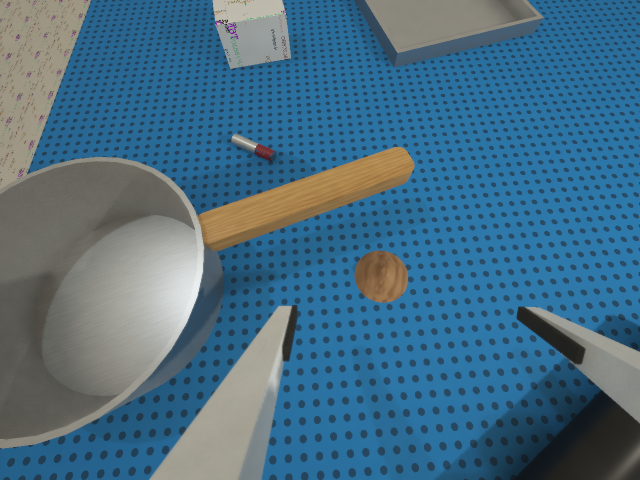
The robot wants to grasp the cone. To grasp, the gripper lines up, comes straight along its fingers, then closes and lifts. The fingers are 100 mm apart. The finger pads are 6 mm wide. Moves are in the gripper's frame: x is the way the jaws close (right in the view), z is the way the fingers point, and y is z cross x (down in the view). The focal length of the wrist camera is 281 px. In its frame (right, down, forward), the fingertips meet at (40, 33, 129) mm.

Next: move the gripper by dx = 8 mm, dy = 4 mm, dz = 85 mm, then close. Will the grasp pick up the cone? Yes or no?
No

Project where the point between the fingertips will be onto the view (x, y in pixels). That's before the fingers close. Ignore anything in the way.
(384, 262)

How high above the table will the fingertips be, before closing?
12 mm
